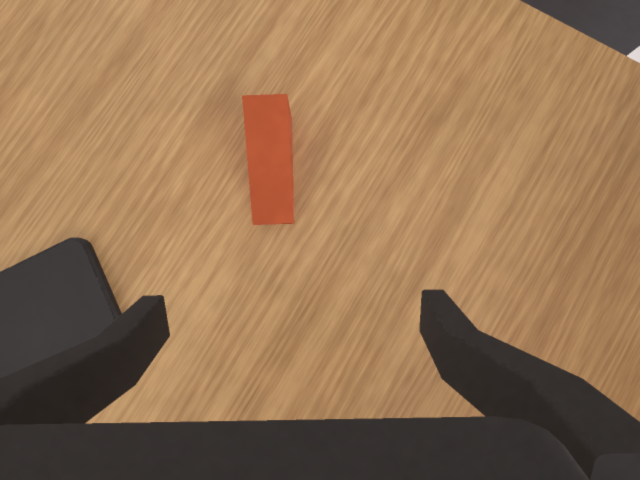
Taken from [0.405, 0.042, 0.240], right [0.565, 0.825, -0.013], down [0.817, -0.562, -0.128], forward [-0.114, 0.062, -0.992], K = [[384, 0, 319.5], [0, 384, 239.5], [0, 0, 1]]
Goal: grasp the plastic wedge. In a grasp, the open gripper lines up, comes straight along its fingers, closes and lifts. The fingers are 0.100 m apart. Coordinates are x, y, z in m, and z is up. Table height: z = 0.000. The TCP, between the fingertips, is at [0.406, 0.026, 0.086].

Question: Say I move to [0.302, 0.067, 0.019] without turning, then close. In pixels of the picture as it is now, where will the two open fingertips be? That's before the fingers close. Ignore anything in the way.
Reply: [181, 125] and [345, 121]

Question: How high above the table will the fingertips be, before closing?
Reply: 0.019 m

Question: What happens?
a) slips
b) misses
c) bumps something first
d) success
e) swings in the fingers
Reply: d
